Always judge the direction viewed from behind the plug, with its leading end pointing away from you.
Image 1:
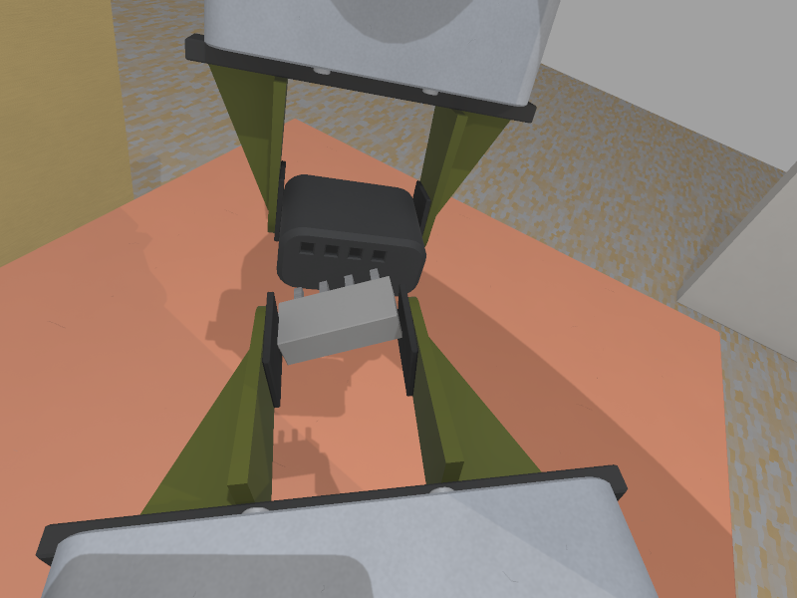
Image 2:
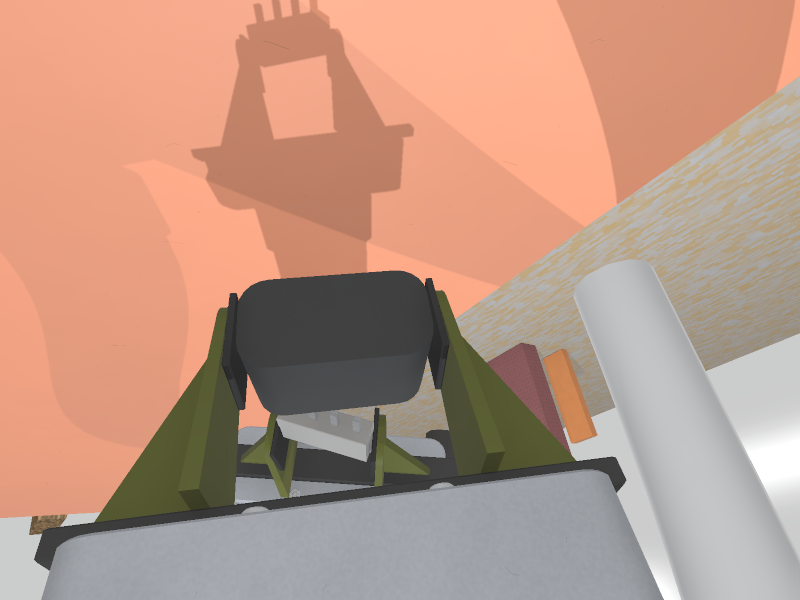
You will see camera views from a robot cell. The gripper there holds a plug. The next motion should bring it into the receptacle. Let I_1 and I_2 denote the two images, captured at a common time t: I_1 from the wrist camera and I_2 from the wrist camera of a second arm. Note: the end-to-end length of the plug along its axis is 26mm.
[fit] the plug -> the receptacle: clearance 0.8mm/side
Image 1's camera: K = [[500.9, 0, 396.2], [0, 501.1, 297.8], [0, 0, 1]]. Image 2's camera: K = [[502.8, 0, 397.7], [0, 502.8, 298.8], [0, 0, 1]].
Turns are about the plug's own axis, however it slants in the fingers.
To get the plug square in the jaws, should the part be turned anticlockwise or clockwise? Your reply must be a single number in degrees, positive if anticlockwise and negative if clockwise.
-13

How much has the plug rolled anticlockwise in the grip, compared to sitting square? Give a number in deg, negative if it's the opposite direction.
13
